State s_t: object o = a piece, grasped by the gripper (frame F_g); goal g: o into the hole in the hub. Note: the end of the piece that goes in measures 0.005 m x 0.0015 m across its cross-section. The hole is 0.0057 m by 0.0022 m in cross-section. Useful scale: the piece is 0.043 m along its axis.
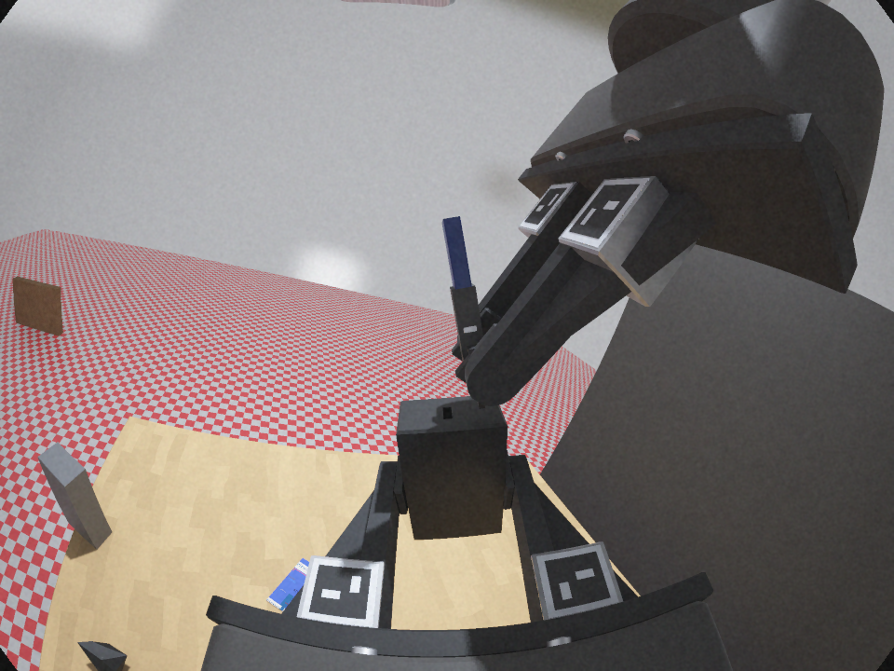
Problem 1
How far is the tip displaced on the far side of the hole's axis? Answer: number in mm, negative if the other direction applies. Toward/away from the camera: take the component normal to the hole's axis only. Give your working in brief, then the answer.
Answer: Tip at (480, 404), hole at (447, 412)
Gap along the axis ≈ 3.2 mm
Pushed straight in, it lands at (480, 415)
Its miss has a component of 4.4 px toward the camera
Scale that way ≈ 2.08 px/mm
Offset = 4.4 / 2.08 = 2.1 mm
Final answer: -2.1
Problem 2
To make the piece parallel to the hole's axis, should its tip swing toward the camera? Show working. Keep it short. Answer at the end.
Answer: If it were straight, the piece would be seen about 60° from end-on
It's seen about 64° from end-on
Its tail end leans 64 - 60 = 4° away from the camera, so its tip points toward the camera
Final answer: no
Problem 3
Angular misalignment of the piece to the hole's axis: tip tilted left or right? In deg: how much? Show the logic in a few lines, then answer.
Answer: Tip at (480, 404)
30 mm back along its center line: (460, 279)
If it were straight, that would be at (478, 279)
The difference has a component of 16.9 px left
At about 4.64 px/mm, that's 16.9 / 4.64 = 3.6 mm
Its tail end leans asin(3.6 / 30) = 7° that way, so its tip points right
Final answer: right, 7°
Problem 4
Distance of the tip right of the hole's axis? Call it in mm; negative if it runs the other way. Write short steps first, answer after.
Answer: Tip at (480, 404), hole at (447, 412)
Gap along the axis ≈ 3.2 mm
Pushed straight in, it lands at (480, 415)
Its miss has a component of 33.3 px right
Scale that way ≈ 4.04 px/mm
Offset = 33.3 / 4.04 = 8.2 mm
Final answer: 8.2
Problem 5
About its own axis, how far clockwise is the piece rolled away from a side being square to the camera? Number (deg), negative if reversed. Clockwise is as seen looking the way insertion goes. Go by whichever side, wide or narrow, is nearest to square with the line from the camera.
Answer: -4
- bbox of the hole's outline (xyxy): [442, 406, 452, 418]
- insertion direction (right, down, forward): [0.05, 0.95, 0.31]
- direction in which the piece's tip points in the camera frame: [0.17, 0.96, 0.23]
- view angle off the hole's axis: 59°
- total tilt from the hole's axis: 8°
